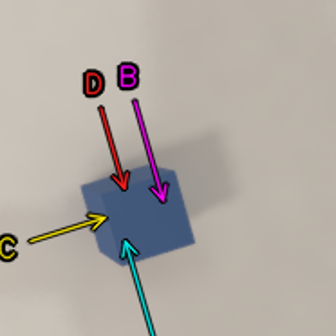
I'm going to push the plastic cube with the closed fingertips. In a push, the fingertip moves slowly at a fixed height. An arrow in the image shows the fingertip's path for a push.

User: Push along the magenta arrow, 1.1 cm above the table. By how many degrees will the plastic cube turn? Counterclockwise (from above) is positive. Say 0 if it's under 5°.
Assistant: -29
